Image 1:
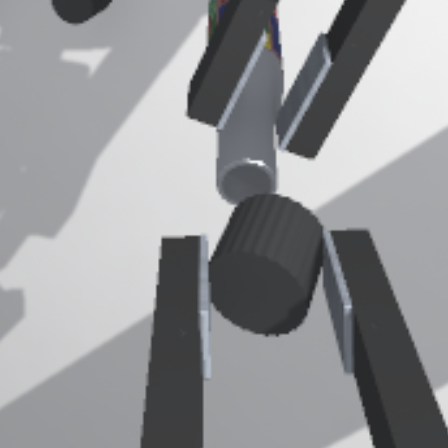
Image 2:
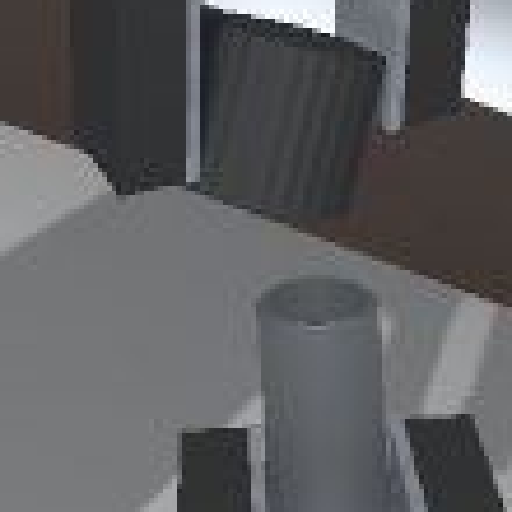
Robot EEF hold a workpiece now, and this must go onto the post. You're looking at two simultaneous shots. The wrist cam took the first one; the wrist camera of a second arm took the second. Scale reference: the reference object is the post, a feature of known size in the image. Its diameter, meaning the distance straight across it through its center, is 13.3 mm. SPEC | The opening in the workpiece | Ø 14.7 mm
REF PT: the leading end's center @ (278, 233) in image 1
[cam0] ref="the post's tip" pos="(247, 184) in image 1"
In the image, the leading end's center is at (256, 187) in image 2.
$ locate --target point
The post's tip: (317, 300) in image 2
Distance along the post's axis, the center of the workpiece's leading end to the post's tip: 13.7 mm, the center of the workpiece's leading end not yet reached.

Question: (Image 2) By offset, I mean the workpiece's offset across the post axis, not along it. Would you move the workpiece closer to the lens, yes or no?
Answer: No
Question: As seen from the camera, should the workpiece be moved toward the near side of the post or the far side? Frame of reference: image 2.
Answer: far
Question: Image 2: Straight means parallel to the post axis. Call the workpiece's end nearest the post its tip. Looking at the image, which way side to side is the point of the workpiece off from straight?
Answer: Left
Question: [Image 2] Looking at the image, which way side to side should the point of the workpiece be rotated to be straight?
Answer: Right
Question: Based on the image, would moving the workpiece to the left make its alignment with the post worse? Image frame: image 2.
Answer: Yes
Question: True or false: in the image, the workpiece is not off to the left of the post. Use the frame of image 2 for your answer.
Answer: False
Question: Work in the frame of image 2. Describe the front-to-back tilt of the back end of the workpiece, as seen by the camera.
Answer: Leaning away from the camera
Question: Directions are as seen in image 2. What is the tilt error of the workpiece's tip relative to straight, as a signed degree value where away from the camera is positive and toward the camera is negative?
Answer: -6°
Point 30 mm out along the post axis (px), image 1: (249, 294)
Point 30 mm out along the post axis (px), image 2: (302, 30)
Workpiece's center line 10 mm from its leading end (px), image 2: (278, 96)
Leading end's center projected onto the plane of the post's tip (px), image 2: (263, 309)
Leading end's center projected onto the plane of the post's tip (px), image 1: (275, 187)
